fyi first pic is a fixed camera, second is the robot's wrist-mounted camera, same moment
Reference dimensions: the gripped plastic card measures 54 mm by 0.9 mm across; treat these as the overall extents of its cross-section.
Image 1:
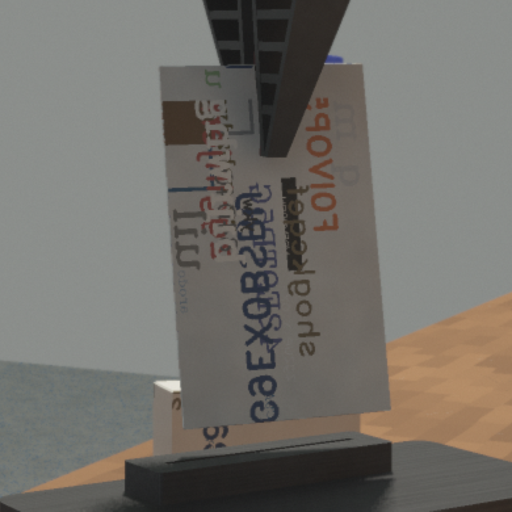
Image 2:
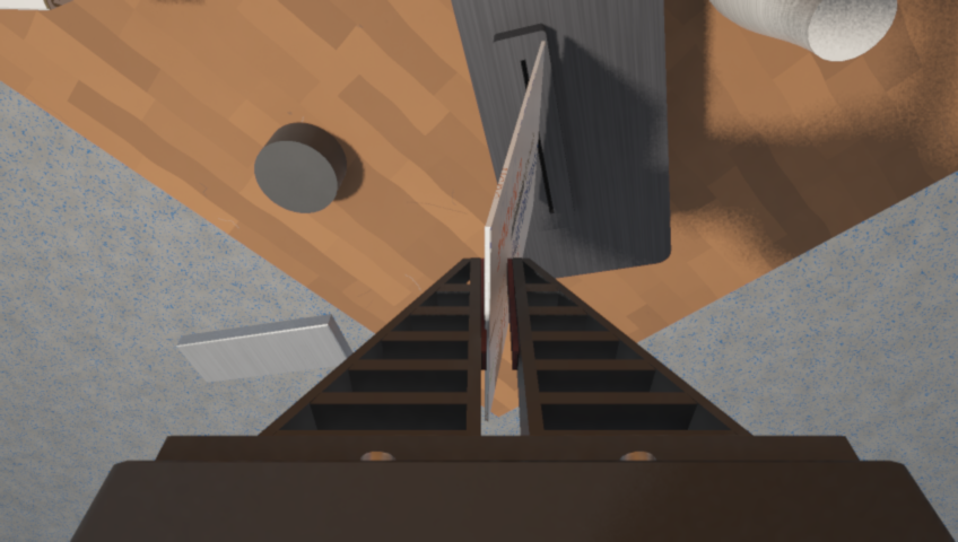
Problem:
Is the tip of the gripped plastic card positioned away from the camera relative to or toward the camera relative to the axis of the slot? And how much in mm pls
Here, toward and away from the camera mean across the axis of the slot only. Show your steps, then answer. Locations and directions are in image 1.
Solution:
Image 1: tip at (289, 419), slot at (262, 450)
Image 2: tip at (537, 131), slot at (538, 143)
Let g be the gap along the axis, d the offset away from image 1's camera, and s the offset to the right in image 1
s ≈ 6.3 mm
In image 1 it looks 7.4 mm out along the axis: 0.98 g + 0.21 d = 7.4
In image 2 it looks -0.3 mm across the axis (right is positive): -0.85 d + 0.52 s = -0.3
Solving: g = 6.6 mm, d = 4.2 mm
Answer: 4.2 mm away

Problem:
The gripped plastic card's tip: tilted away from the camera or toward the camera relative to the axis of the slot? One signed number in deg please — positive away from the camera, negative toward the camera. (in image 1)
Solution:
-6

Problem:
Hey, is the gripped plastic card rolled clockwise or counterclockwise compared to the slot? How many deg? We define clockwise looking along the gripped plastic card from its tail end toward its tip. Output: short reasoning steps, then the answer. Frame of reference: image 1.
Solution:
Across its tip, its midline runs from (189, 429) to (385, 411)
Matched to the slot, that would run from (201, 430) to (371, 410)
So it's rolled about 14° clockwise
Answer: 14 degrees clockwise

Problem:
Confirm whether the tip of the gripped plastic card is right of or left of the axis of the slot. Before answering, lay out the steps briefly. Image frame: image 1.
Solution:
Tip at (289, 419), slot at (262, 450)
Gap along the axis ≈ 6.7 mm
Pushed straight in, it lands at (289, 447)
Its miss has a component of 26.5 px right
Scale that way ≈ 4.23 px/mm
Offset = 26.5 / 4.23 = 6.3 mm
Answer: Right

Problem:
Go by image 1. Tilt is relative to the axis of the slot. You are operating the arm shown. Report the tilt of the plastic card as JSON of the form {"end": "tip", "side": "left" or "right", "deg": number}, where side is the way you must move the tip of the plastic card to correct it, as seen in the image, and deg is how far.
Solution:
{"end": "tip", "side": "left", "deg": 5}

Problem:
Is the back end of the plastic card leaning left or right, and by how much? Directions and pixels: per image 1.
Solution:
Left, 5°

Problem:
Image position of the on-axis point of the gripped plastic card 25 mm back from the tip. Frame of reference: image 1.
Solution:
(281, 314)

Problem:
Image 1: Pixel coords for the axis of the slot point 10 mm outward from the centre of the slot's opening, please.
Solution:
(262, 408)

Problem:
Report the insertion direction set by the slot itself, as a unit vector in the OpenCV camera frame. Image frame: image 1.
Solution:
[-0.01, 1.00, 0.01]

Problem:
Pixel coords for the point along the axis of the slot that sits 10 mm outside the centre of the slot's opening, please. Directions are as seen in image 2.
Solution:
(539, 158)

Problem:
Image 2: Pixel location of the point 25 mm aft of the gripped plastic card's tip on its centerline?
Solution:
(526, 174)

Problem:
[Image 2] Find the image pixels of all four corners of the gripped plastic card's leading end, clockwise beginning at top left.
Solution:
(541, 45), (544, 46), (533, 201), (530, 201)

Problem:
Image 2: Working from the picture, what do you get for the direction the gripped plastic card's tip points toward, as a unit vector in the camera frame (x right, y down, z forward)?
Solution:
[0.19, -0.65, 0.74]

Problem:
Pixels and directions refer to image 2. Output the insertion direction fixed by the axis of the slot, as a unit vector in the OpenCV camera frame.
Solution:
[0.05, -0.64, 0.77]

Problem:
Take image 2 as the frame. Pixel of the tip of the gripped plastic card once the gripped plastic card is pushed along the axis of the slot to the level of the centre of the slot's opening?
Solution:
(536, 122)
